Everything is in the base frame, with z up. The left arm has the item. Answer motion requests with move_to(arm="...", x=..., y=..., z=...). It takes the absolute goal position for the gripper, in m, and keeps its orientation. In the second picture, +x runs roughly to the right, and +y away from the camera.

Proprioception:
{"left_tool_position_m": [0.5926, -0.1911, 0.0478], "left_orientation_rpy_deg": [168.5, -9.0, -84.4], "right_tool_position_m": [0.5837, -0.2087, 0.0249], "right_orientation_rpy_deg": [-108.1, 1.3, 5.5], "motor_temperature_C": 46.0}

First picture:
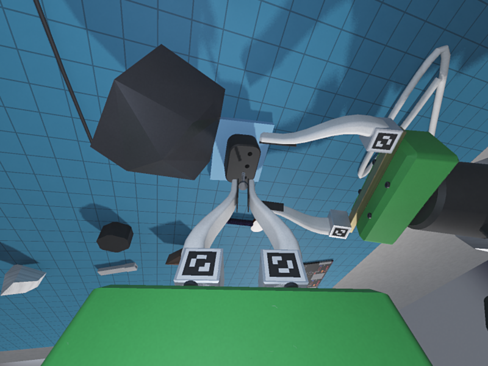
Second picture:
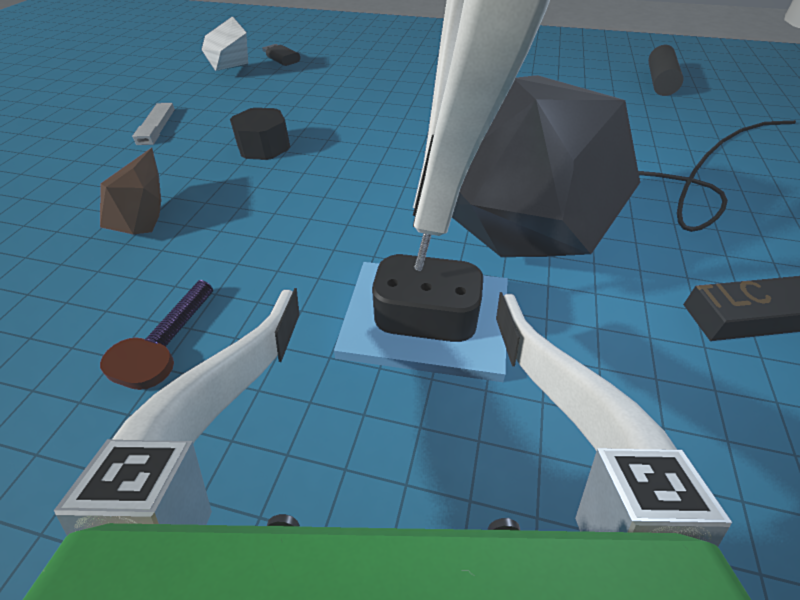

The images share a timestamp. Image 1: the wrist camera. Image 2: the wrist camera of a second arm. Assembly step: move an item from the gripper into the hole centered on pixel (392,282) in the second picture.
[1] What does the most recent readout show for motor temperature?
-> 46.0 C
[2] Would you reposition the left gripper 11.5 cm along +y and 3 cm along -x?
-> move_to(arm="left", x=0.5626, y=-0.0761, z=0.0478)
